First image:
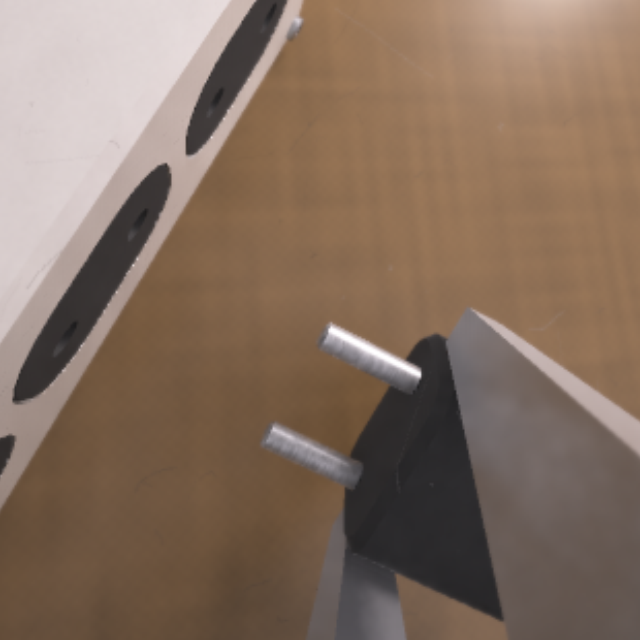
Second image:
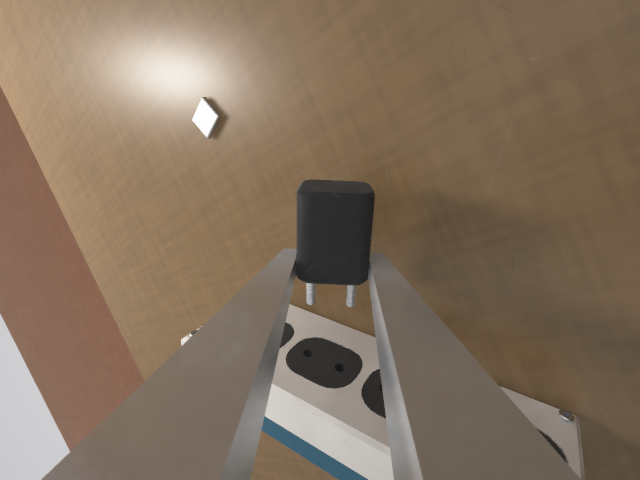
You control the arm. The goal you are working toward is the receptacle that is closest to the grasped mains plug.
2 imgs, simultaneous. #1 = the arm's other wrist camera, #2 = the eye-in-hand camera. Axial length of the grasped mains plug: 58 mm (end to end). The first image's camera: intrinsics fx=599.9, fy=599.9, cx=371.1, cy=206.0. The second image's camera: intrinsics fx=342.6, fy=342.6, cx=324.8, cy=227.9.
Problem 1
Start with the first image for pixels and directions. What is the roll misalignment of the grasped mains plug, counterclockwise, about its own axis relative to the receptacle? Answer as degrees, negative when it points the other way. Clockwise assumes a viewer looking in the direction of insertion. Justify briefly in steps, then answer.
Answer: Across its tip, its midline runs from [259, 443] to [328, 323]
Matched to the receptacle, that would run from [257, 457] to [325, 317]
So it's rolled about 29° counterclockwise
Final answer: +29

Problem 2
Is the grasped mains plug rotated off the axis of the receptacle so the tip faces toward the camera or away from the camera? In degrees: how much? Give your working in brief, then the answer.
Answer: Tip at [292, 384]
30 mm back along its center line: [456, 464]
If it were straight, that would be at [456, 464]
The difference has a component of 0.0 px toward the camera
At about 2.63 px/mm, that's 0.0 / 2.63 = 0.0 mm
Its rear end leans asin(0.0 / 30) = 0° that way
Final answer: 0 degrees

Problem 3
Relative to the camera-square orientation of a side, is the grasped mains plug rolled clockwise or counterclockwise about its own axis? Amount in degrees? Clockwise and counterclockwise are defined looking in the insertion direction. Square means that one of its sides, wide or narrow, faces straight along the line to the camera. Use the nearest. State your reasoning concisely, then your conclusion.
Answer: Across its tip, its midline runs from [259, 443] to [328, 323]
Square to the camera, that would run from [257, 456] to [325, 316]
So it's rolled about 27° counterclockwise
Final answer: counterclockwise, 27 degrees

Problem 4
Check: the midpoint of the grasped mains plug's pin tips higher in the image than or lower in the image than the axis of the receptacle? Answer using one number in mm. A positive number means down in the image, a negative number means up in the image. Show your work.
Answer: Tip at [292, 384], receptacle at [102, 280]
Gap along the axis ≈ 32.6 mm
Pushed straight in, it lands at [99, 289]
Its miss has a component of 9.8 px down in the image
Scale that way ≈ 7.08 px/mm
Offset = 9.8 / 7.08 = 1.4 mm
Final answer: +1.4
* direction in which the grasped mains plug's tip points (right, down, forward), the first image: [-0.87, -0.47, -0.12]
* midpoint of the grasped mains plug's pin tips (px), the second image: [330, 304]
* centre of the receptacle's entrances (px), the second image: [324, 360]
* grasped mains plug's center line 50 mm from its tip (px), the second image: [335, 203]
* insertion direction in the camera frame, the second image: [-0.03, 0.94, 0.34]
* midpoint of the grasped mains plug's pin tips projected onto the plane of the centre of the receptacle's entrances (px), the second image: [328, 359]
